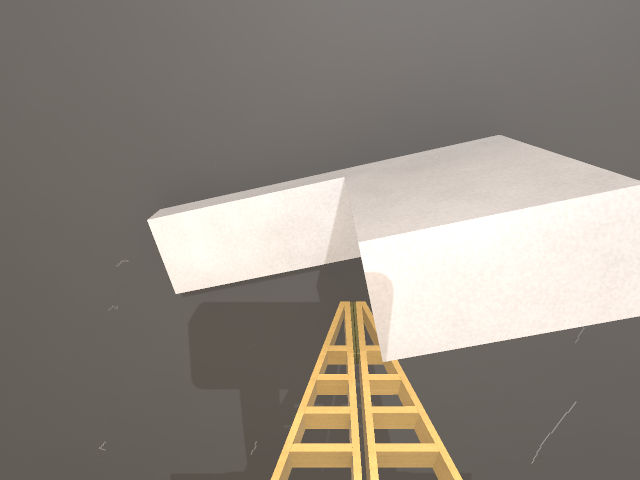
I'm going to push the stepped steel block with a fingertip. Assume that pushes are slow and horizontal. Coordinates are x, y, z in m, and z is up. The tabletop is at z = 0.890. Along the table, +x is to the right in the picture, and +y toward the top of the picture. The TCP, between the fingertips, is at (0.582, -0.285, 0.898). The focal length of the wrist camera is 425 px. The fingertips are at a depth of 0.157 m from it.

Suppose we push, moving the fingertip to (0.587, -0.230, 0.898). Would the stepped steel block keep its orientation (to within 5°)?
No.
